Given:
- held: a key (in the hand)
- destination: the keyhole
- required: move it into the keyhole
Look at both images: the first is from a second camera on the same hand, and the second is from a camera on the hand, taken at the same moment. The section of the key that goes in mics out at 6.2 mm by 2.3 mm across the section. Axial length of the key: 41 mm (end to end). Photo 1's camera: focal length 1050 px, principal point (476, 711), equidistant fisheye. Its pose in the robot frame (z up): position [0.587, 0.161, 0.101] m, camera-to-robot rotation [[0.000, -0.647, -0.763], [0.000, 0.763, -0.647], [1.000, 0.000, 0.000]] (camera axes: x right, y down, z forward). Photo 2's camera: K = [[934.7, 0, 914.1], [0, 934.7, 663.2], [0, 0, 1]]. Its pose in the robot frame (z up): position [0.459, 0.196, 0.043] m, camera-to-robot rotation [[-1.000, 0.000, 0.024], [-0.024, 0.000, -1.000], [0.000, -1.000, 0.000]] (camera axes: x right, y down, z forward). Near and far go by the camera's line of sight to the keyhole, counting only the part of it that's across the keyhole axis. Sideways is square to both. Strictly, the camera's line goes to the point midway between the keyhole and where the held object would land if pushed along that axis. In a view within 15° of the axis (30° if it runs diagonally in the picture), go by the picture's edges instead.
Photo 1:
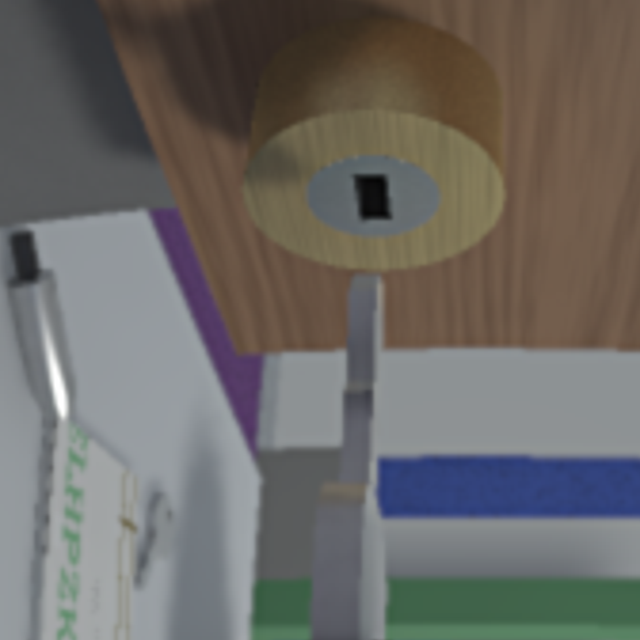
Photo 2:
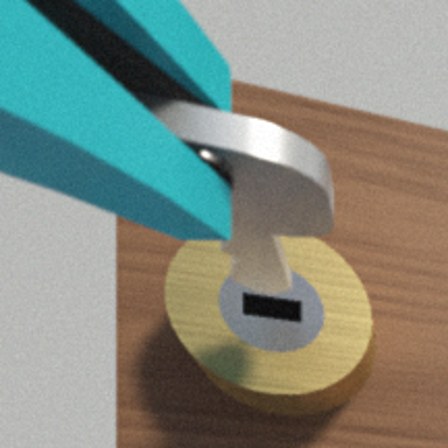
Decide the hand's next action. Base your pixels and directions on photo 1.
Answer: It's lined up and straight, so push it straight in.
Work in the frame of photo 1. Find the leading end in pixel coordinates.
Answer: (368, 280)
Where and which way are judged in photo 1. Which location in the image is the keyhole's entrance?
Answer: (373, 197)
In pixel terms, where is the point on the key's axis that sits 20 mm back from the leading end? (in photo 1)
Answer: (357, 486)
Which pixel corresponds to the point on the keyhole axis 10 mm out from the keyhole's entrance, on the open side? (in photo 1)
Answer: (367, 284)
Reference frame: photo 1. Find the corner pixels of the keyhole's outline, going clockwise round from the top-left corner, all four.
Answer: (352, 174), (386, 173), (392, 219), (360, 220)
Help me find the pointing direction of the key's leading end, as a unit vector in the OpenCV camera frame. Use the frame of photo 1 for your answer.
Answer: [0.00, -0.98, 0.19]
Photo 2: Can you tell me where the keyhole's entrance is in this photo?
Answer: (272, 307)
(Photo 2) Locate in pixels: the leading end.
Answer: (265, 284)
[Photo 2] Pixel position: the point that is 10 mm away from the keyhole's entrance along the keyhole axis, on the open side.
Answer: (261, 281)
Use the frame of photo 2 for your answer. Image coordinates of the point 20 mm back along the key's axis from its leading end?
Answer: (238, 219)
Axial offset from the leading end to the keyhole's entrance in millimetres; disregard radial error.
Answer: 9.4 mm
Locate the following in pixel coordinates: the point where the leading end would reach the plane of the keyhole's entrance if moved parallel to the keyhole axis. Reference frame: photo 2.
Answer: (275, 308)
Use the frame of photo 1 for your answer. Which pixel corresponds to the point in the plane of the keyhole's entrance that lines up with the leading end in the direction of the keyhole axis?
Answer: (373, 199)
